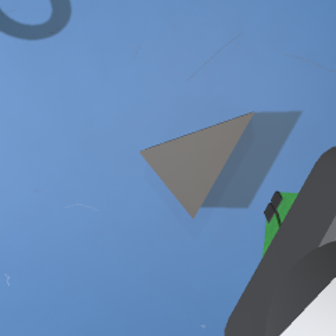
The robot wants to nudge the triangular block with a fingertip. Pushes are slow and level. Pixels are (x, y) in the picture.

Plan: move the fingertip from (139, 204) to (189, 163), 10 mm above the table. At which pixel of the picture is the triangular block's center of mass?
(197, 157)

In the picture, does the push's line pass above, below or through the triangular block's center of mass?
Through it

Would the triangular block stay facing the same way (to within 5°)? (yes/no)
yes
